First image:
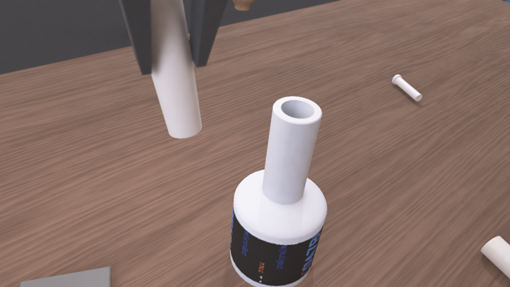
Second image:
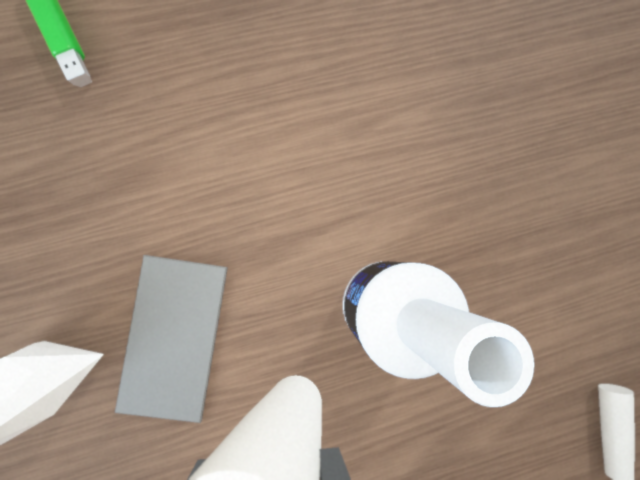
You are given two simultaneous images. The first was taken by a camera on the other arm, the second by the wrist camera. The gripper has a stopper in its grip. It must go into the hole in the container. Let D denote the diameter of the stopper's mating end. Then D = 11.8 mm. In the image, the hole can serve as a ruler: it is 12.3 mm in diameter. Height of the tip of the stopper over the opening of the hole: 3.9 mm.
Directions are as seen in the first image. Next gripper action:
Swing the stopper's back end 9.9° to the right and 4.6° nearer to the camera, pivoting on its tip. Move the stopper 36.4 mm to the right and 23.0 mm further from the camera. Then push it straight in.
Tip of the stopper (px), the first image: x=185, y=129
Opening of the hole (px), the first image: x=297, y=109
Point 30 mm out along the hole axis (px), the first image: x=312, y=28
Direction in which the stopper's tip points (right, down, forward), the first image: [0.08, 0.83, 0.55]
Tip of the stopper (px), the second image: x=295, y=403
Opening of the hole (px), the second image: x=495, y=365
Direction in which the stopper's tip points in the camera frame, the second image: [0.05, 0.19, 0.98]
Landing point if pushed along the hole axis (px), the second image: x=295, y=394
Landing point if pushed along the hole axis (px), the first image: x=185, y=139

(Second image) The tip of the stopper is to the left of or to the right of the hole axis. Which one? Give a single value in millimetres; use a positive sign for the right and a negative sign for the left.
-42.8

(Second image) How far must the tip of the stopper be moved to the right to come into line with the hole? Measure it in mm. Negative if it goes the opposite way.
42.8
